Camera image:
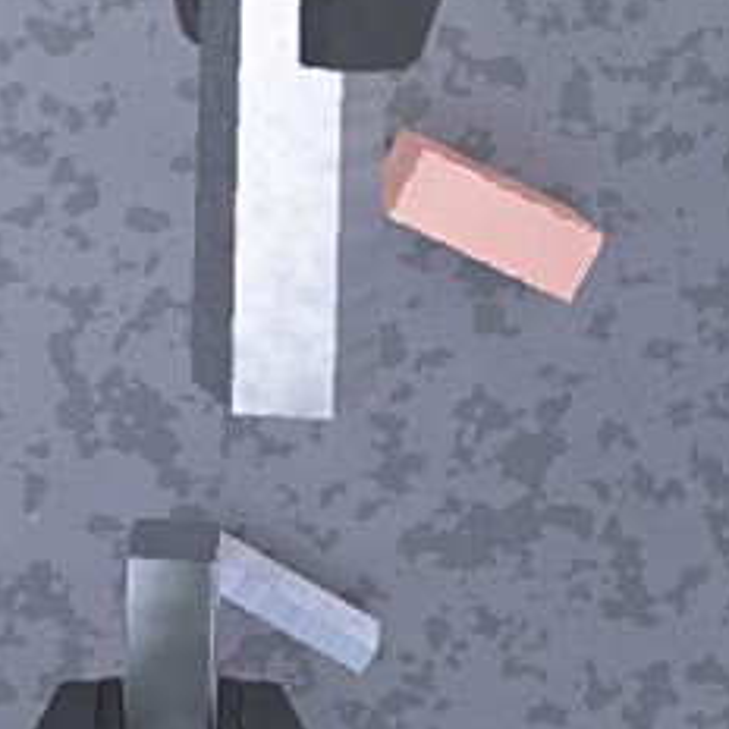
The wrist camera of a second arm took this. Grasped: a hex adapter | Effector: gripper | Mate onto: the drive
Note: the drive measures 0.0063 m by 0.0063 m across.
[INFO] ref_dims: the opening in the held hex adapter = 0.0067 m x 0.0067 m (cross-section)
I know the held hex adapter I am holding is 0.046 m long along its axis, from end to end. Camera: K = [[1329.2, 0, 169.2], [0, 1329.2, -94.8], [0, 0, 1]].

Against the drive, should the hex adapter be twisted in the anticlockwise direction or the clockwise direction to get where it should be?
anticlockwise
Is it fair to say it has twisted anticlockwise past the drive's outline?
No
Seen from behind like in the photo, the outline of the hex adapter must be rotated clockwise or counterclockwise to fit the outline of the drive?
counterclockwise
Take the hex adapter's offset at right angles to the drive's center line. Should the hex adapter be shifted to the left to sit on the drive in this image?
Yes
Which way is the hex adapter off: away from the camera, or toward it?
toward
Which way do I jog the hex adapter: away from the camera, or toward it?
away
